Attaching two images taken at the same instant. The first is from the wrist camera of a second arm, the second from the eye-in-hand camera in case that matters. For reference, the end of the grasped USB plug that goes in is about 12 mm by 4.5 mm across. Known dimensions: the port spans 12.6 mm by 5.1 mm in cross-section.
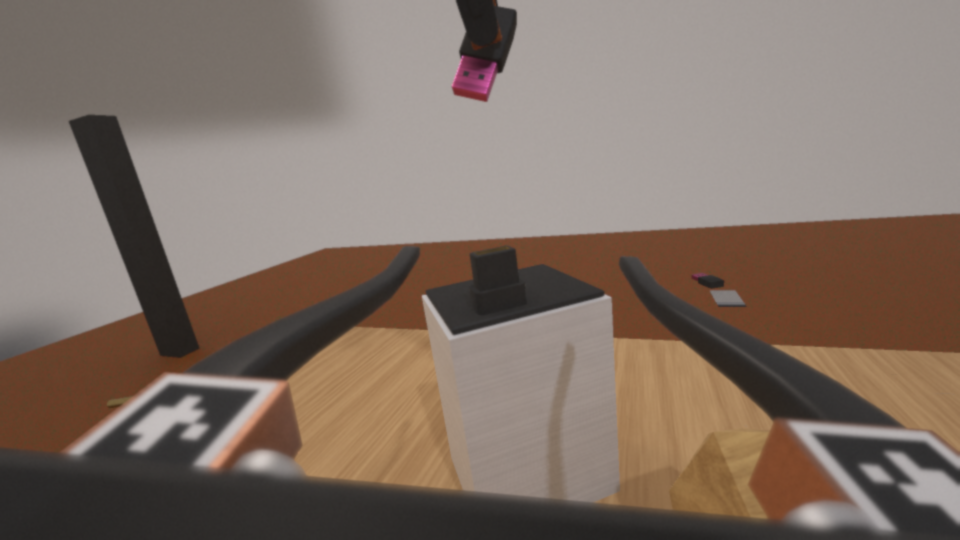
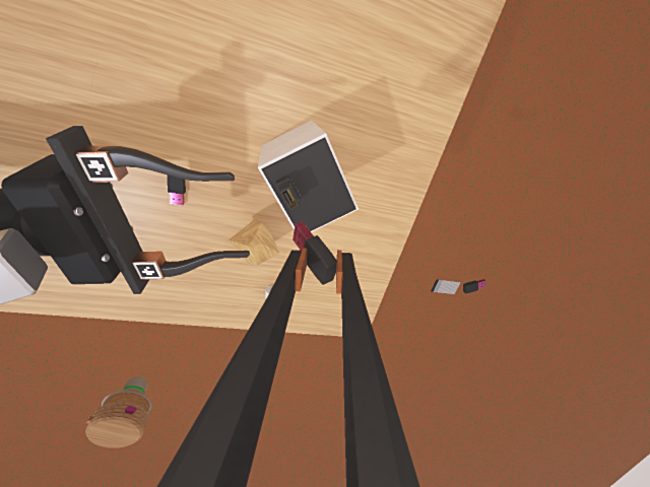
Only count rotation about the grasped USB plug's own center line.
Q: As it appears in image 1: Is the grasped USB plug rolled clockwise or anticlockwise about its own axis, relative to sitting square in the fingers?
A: Anticlockwise
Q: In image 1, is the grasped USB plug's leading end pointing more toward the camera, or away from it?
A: Toward
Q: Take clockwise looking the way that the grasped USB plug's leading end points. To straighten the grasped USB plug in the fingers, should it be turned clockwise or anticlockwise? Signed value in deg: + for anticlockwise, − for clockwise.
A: 12
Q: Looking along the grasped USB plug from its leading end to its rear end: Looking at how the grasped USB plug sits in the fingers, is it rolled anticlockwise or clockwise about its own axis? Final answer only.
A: Anticlockwise
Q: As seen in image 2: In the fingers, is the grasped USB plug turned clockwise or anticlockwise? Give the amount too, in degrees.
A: Clockwise, 12°
